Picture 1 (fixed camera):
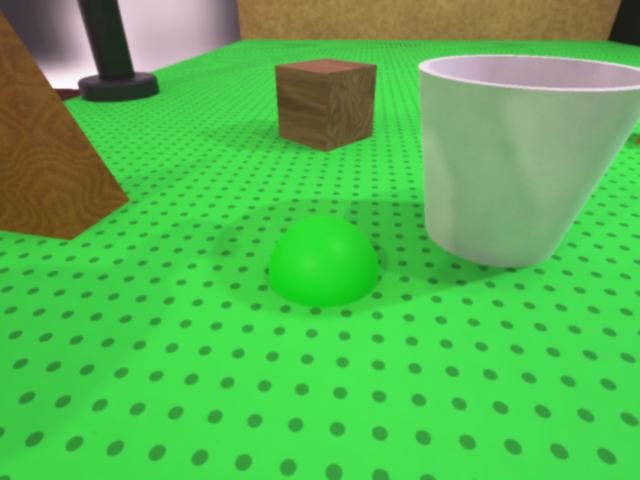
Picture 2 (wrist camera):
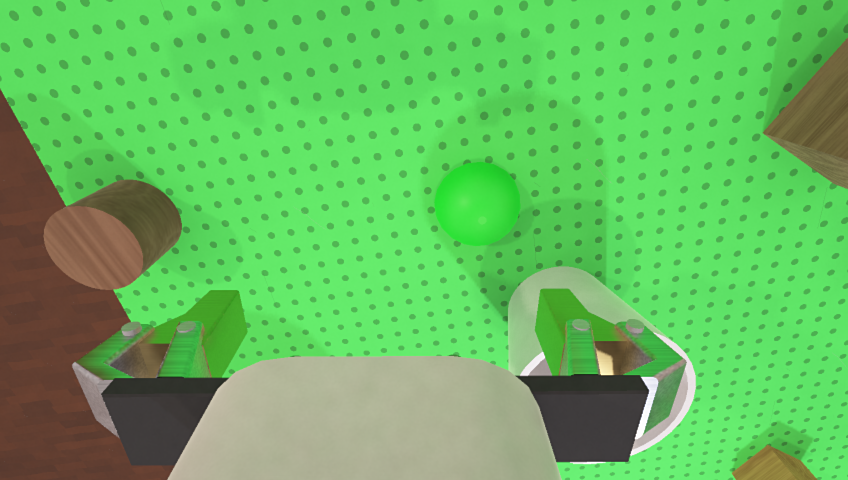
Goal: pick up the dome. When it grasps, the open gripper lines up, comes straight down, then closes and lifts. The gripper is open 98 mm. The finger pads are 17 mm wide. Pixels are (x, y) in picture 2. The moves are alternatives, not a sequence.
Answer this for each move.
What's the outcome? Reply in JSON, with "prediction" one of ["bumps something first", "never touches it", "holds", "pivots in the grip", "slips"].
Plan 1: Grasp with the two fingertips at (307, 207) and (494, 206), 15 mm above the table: {"prediction": "bumps something first"}
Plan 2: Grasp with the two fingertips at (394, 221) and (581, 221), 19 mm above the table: {"prediction": "slips"}
